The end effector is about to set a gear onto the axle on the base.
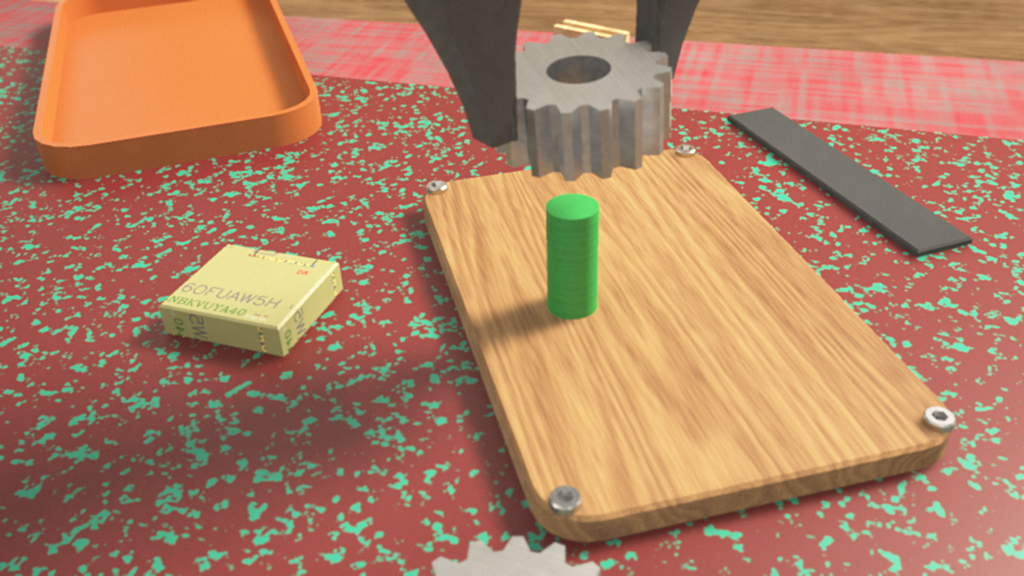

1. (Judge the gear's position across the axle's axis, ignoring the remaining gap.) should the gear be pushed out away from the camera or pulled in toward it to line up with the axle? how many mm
pushed out away from the camera, 2.6 mm
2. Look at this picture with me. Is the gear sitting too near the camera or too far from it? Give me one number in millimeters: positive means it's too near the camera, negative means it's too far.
+2.6 mm
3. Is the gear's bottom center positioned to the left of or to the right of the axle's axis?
Right
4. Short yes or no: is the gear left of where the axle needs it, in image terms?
No
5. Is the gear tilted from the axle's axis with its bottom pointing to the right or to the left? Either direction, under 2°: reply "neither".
Right
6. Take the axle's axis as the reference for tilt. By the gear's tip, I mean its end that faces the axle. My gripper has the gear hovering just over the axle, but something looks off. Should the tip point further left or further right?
Further left.
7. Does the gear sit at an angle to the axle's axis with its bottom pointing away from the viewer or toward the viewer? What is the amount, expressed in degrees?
Away, 4°
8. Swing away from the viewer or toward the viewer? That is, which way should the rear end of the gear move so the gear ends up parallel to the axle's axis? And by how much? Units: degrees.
Away, 4°
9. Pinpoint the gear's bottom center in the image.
(581, 135)
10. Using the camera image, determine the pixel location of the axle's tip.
(572, 206)
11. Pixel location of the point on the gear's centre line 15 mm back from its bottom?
(578, 72)
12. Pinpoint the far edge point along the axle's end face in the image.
(572, 193)
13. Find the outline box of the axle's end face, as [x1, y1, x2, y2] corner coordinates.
[545, 193, 599, 219]
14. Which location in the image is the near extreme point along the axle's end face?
(572, 219)
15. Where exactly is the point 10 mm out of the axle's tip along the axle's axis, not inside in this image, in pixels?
(572, 167)
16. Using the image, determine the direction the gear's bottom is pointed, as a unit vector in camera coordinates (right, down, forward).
[0.09, 0.79, 0.61]
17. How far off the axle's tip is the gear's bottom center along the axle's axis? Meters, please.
0.0194 m
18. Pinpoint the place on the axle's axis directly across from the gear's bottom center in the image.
(572, 130)
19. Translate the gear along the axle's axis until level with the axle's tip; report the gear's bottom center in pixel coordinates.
(581, 211)
